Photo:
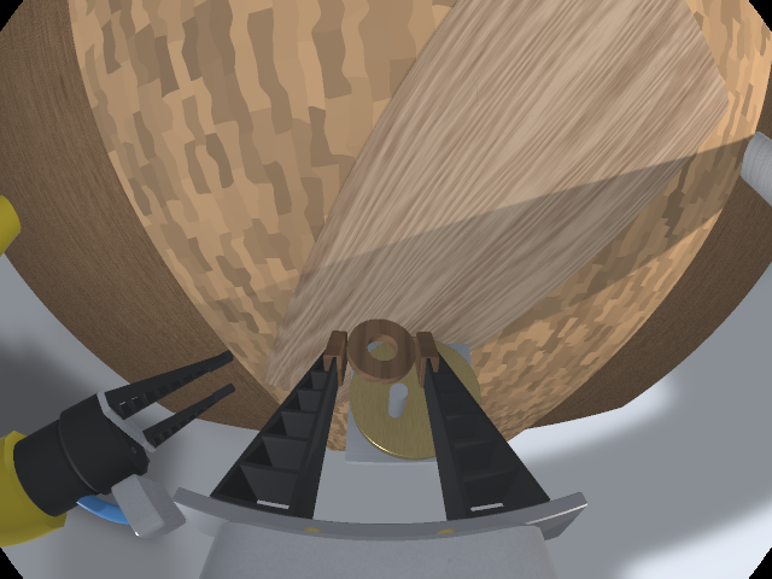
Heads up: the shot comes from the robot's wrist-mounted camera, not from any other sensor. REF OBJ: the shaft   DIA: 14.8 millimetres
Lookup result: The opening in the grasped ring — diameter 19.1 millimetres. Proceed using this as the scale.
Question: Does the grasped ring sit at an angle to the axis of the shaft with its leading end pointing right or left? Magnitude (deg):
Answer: Left, 10.4 deg

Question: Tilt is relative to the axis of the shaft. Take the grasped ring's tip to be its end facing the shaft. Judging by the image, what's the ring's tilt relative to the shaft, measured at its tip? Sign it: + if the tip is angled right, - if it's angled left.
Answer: -10.4°

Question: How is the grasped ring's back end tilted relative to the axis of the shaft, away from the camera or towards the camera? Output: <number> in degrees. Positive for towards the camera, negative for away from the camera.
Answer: -1.8

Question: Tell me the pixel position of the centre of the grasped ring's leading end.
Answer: (380, 353)

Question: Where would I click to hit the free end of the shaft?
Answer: (398, 391)

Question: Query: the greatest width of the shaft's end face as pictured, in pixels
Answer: 18 px

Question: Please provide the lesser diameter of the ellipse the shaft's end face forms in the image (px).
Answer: 16 px

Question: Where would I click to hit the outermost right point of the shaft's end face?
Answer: (407, 391)

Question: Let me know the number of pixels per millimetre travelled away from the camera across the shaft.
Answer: 1.1

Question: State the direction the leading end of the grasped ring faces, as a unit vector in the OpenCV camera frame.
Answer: [-0.20, 0.67, 0.72]

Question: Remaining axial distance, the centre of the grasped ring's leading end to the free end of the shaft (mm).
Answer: Hard to tell from this far: about 43 to 69 mm. A closer look would help.

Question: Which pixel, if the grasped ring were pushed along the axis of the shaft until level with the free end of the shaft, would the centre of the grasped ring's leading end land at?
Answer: (380, 390)

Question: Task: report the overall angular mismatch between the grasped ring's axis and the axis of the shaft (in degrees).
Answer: 10.6 deg
